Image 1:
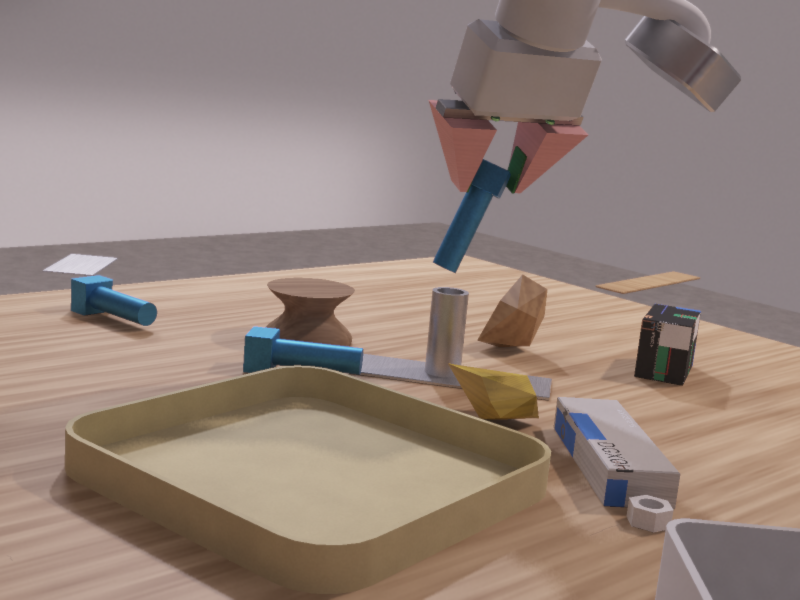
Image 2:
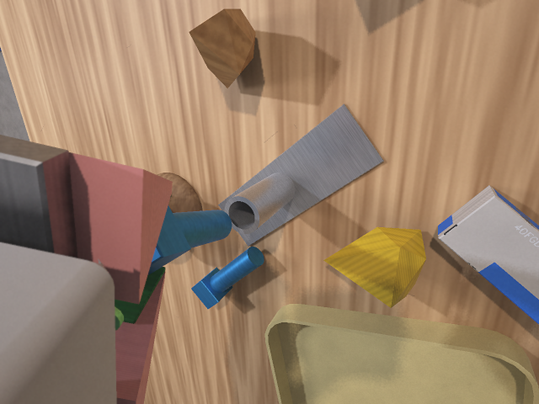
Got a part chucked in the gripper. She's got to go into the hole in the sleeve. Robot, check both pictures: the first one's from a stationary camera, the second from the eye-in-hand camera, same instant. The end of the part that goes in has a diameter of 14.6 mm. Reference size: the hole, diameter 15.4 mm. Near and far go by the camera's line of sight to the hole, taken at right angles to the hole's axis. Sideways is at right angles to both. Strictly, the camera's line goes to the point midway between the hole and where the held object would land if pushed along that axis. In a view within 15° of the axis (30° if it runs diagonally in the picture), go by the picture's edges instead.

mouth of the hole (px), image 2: (241, 215)
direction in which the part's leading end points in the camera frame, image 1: [-0.43, 0.90, 0.09]
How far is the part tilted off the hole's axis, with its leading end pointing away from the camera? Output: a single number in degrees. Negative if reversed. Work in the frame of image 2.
19
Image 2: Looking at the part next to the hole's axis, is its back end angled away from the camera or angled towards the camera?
towards
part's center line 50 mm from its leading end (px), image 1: (483, 186)
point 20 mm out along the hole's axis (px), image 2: (218, 231)
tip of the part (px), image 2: (217, 224)
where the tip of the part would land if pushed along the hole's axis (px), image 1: (441, 289)
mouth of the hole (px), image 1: (450, 291)
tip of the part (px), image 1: (444, 267)
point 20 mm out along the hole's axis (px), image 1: (454, 256)
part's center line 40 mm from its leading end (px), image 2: (168, 233)
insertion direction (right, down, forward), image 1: [-0.09, 0.97, 0.22]
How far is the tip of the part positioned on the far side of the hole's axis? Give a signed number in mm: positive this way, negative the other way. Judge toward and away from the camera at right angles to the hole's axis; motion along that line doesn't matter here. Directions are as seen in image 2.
5.4
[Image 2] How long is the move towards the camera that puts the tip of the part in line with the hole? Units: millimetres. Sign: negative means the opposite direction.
5.4
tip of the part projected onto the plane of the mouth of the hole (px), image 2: (231, 215)
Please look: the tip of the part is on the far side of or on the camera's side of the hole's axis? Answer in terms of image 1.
far side
